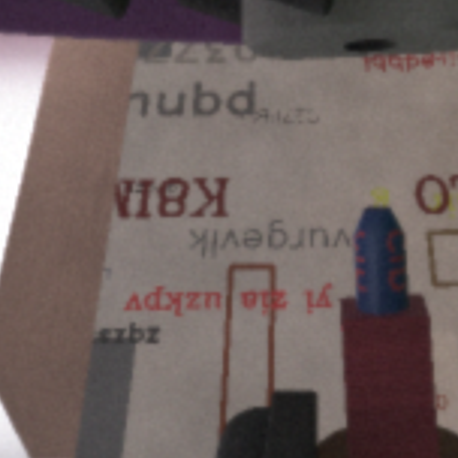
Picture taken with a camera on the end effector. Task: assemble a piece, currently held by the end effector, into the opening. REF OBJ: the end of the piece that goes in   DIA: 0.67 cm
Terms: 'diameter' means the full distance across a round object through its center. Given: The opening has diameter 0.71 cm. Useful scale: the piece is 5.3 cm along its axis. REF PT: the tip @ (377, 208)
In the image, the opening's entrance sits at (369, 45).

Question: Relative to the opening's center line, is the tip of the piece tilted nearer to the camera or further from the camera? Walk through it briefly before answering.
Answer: If it were straight, the piece would be seen about 85° from end-on
It's seen about 101° from end-on
Its tail end leans 101 - 85 = 16° further from the camera, so its tip points nearer to the camera
So: nearer
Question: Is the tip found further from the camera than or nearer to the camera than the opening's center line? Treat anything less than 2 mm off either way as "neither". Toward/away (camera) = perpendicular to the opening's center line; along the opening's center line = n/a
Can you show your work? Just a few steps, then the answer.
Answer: Tip at (377, 208), opening at (369, 45)
Gap along the axis ≈ 19.9 mm
Pushed straight in, it lands at (367, 54)
Its miss has a component of 8.8 px further from the camera
Scale that way ≈ 1.72 px/mm
Offset = 8.8 / 1.72 = 5.1 mm
So: further
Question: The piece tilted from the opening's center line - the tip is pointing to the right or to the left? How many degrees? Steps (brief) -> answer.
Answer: Tip at (377, 208)
20 mm back along its center line: (387, 375)
If it were straight, that would be at (388, 384)
The difference has a component of 1.1 px to the left
At about 8.16 px/mm, that's 1.1 / 8.16 = 0.1 mm
Its tail end leans asin(0.1 / 20) = 0° that way
So: 0°
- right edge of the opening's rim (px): (396, 44)
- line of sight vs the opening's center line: 77°
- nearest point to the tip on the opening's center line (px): (380, 204)
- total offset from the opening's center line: 5.2 mm
